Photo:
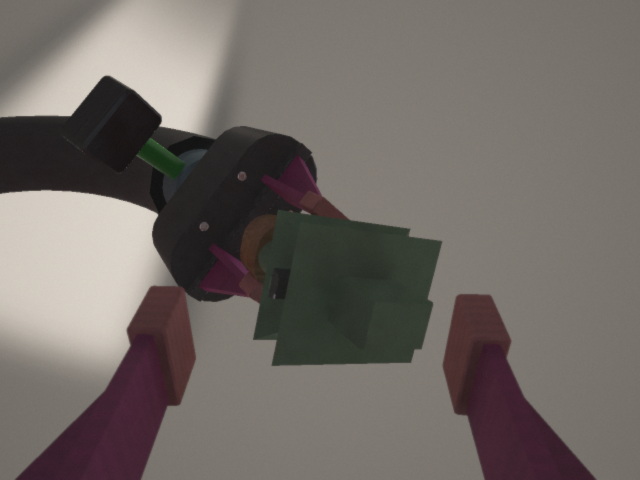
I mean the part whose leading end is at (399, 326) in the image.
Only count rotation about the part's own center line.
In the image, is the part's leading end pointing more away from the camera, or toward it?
Toward

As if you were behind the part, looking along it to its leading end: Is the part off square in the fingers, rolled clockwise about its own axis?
Yes
